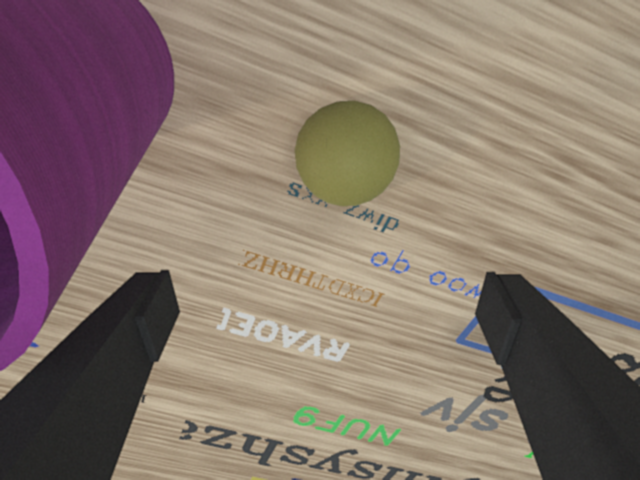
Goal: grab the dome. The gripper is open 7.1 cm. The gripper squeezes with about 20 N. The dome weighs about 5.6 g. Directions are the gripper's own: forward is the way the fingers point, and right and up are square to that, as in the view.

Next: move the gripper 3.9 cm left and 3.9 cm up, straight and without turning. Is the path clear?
No

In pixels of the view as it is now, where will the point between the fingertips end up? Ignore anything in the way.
(114, 127)

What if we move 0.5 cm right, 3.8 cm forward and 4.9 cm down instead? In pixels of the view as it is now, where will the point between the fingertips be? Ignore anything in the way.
(340, 325)

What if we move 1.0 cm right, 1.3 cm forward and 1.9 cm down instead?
(362, 314)
